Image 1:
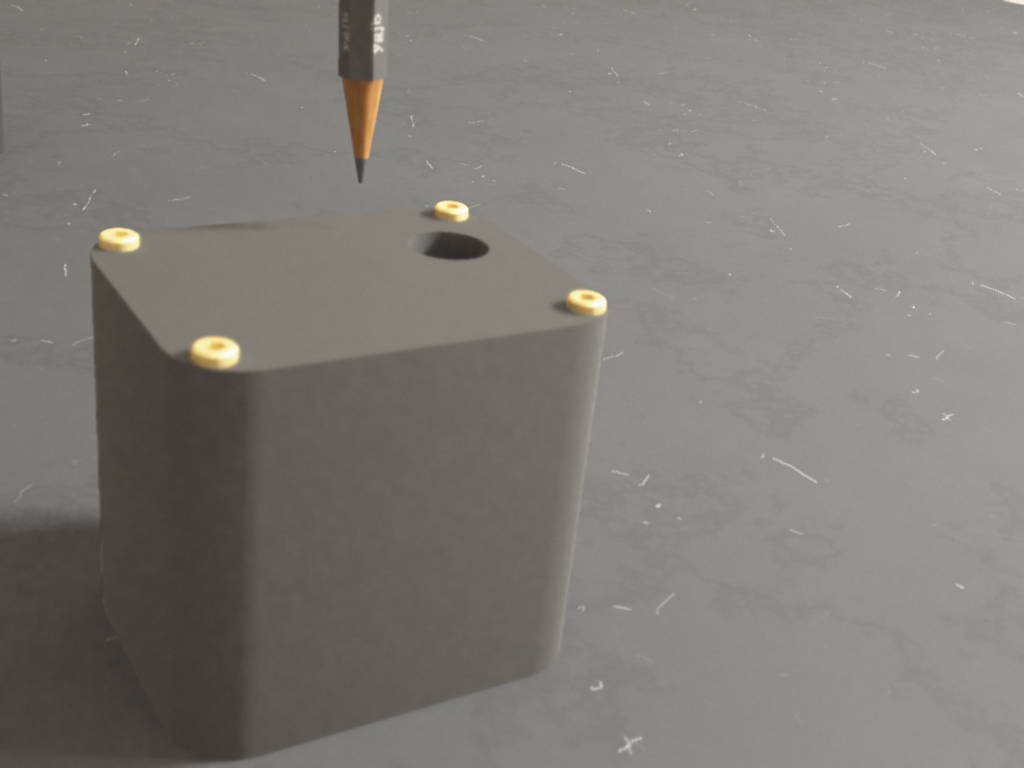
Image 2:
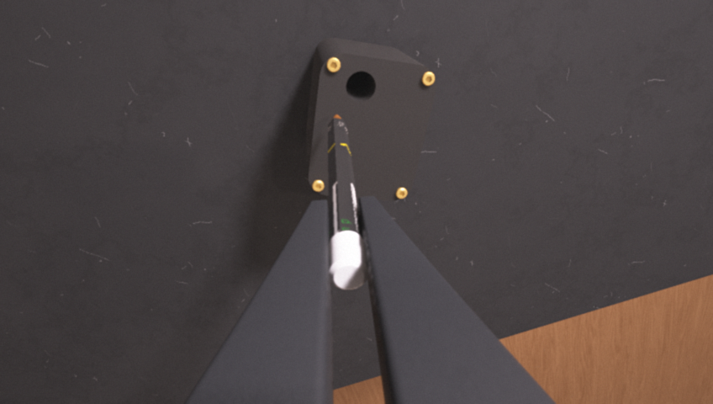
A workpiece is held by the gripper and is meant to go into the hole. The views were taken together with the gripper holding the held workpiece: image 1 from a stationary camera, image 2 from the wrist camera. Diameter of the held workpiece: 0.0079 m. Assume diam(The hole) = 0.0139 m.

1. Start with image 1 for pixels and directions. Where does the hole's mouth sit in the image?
(448, 245)
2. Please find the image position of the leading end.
(360, 182)
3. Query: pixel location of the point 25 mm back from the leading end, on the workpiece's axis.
(363, 31)
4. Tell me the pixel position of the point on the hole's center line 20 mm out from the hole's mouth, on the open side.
(458, 130)
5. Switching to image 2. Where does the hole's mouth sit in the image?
(360, 86)
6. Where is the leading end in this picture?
(336, 114)
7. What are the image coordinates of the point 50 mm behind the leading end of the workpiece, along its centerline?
(339, 155)
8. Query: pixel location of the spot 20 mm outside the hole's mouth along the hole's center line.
(367, 97)
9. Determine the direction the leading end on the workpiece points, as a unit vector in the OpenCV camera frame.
[-0.07, -0.47, 0.88]
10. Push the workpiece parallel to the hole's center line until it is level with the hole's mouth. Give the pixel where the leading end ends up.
(334, 109)
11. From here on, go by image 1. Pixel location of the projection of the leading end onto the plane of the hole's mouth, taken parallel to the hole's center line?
(358, 230)
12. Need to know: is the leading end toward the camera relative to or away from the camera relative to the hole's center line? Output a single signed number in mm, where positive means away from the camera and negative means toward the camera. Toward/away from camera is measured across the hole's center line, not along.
+3.8
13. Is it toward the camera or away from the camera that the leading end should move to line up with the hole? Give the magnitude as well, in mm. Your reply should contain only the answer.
toward, 3.8 mm
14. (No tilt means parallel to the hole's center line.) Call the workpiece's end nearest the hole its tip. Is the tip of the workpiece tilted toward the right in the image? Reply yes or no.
yes
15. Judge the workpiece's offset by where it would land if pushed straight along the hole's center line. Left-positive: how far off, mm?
15.5 mm
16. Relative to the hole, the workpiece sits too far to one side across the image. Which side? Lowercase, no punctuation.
left
